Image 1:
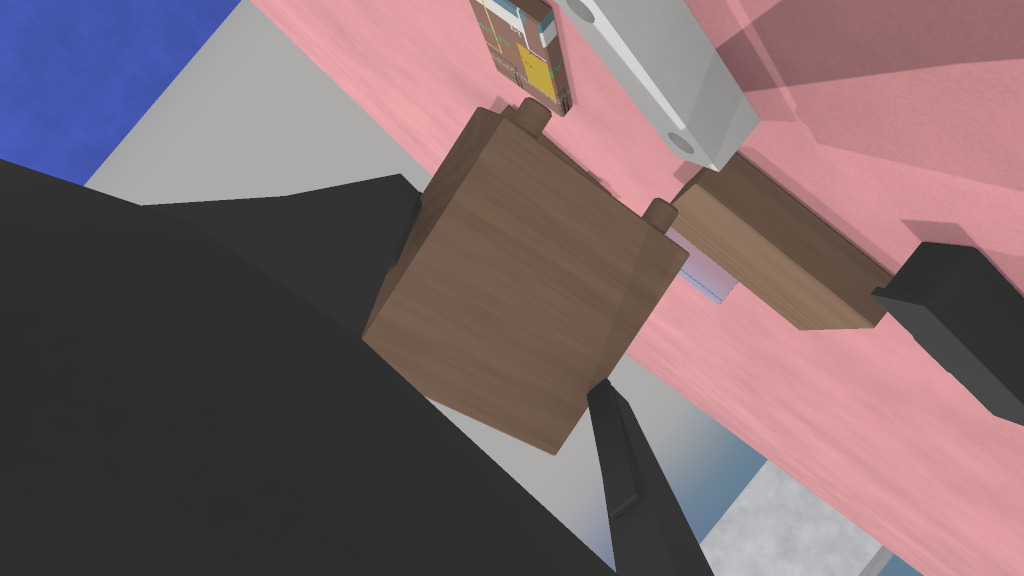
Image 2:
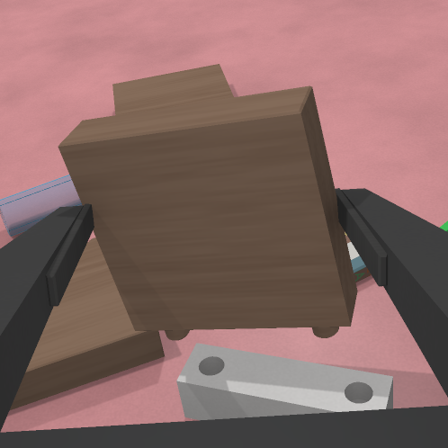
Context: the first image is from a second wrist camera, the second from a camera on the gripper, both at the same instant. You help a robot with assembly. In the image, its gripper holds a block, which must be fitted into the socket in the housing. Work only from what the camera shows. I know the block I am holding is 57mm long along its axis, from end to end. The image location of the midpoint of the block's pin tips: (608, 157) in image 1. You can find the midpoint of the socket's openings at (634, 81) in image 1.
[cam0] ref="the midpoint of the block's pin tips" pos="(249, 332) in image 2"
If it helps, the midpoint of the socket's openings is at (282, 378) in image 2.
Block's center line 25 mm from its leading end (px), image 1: (537, 265)
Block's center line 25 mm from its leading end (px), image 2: (221, 246)
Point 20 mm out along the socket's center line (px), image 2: (274, 317)
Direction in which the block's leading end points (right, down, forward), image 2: [0.27, 0.84, 0.47]
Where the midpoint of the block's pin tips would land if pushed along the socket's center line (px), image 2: (255, 372)
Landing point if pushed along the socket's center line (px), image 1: (650, 105)
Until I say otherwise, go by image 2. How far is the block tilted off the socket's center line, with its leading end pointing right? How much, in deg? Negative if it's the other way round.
8
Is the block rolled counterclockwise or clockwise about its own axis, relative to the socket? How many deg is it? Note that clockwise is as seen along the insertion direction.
Counterclockwise, 5°
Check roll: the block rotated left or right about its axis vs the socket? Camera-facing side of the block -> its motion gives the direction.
Right
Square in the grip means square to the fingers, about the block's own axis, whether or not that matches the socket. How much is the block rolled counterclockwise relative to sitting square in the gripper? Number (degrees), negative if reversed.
-19
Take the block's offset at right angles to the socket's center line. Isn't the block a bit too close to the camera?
No
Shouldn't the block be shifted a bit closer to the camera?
Yes
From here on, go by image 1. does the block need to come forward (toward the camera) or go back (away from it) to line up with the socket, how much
forward, 4.5 mm
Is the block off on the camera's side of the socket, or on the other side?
the other side
